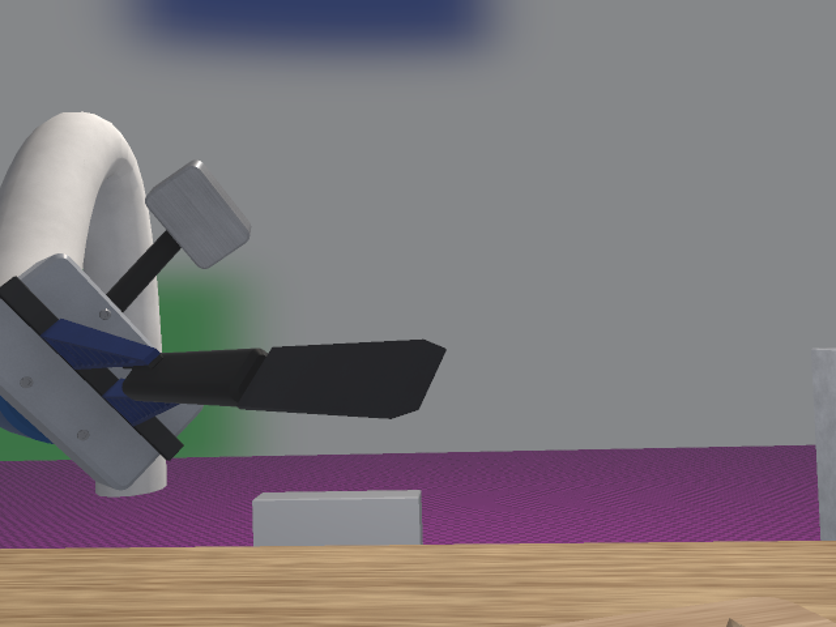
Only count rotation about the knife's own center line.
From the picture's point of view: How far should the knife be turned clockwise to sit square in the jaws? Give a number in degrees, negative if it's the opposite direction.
10.7
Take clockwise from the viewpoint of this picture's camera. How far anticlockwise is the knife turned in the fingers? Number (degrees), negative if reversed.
10.7
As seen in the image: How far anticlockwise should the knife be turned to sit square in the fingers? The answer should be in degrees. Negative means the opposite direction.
-10.7
